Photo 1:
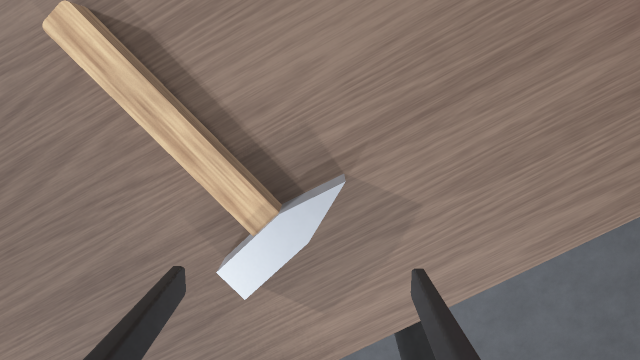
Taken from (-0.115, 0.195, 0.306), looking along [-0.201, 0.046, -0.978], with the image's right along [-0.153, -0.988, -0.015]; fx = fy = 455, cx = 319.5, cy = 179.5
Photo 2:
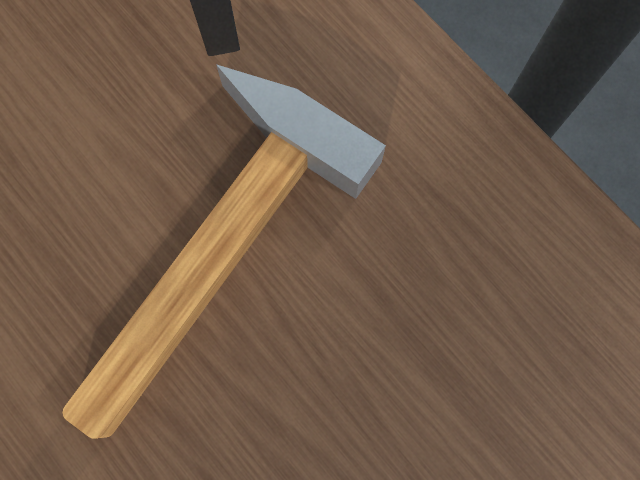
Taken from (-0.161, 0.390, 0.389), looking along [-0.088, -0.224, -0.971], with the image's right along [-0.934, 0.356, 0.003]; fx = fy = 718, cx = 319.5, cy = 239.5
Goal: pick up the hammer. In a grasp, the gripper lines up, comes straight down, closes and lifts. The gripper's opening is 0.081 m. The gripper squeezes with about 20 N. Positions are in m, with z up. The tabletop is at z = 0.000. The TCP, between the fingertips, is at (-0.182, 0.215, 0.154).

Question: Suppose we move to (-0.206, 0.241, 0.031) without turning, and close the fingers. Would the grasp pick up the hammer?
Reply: No
